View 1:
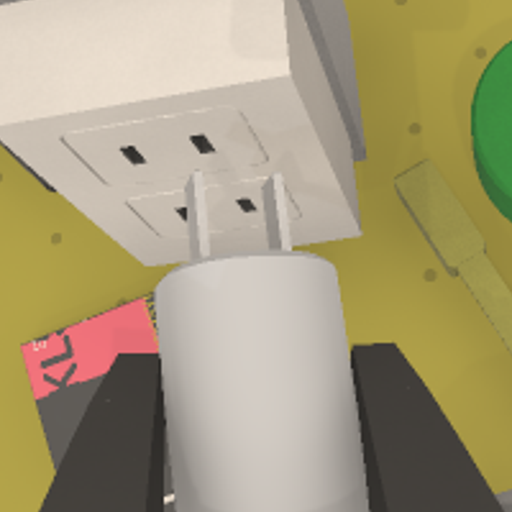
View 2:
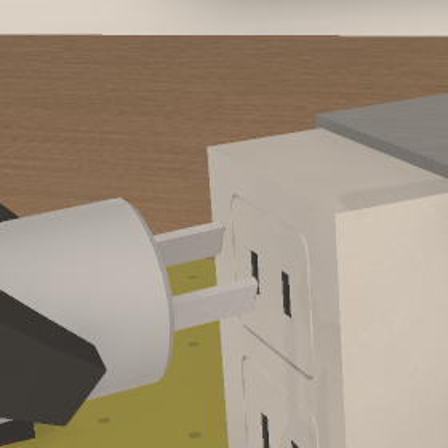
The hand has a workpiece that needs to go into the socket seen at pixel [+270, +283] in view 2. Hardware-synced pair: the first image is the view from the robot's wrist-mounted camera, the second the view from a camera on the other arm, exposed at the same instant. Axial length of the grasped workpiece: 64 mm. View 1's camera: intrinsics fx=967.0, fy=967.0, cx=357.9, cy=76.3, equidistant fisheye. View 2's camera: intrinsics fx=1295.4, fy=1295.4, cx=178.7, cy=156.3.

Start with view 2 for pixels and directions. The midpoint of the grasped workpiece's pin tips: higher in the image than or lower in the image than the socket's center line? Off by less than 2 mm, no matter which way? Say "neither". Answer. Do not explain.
Higher
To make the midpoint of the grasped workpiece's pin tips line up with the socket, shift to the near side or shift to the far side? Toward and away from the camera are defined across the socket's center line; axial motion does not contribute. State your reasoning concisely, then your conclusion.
View 2: tip at [238, 264], socket at [270, 283]
View 1: tip at [232, 177], socket at [167, 150]
Let g be the gap along the axis, d the offset away from view 2's camera, and s the offset downward in view 2
s ≈ -3.9 mm
In view 2 it looks 4.3 mm out along the axis: 0.93 g + 0.37 d = 4.3
In view 1 it looks 10.1 mm across the axis (right is positive): -0.78 d + 0.62 s = 10.1
Solving: g = 11.0 mm, d = -16.0 mm
Answer: Far side
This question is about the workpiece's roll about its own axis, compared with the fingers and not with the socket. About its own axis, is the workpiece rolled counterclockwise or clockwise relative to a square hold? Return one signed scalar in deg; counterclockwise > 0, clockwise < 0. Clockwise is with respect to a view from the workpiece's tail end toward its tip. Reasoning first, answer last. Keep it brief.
Across its tip, its midline runs from [220, 234] to [257, 297]
Square in the fingers, that would run from [219, 243] to [258, 287]
So it's rolled about 16° clockwise
Answer: -16
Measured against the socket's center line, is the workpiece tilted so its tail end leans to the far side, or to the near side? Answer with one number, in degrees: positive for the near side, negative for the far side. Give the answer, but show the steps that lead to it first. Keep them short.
Tip at [238, 264]
30 mm back along its center line: [56, 308]
If it were straight, that would be at [53, 301]
The difference has a component of 0.9 px to the near side
At about 1.47 px/mm, that's 0.9 / 1.47 = 0.6 mm
Its tail end leans asin(0.6 / 30) = 1° that way, so its tip points to the far side
Answer: 1
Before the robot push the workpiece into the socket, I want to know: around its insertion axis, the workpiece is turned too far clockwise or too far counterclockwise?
Too far clockwise
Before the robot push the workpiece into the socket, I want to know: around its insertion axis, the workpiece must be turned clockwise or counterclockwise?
Counterclockwise
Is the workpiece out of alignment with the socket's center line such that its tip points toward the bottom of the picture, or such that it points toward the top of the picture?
Up
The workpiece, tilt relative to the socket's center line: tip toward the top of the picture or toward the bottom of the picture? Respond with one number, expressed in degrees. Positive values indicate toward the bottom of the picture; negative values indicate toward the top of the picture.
-2
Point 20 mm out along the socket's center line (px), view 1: [171, 260]
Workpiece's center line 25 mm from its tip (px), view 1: [250, 333]
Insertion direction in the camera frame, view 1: [-0.12, -0.87, 0.47]
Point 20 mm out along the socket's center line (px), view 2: [160, 305]
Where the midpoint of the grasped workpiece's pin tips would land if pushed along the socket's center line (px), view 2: [302, 252]
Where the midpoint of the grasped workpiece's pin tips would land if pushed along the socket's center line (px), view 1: [228, 114]
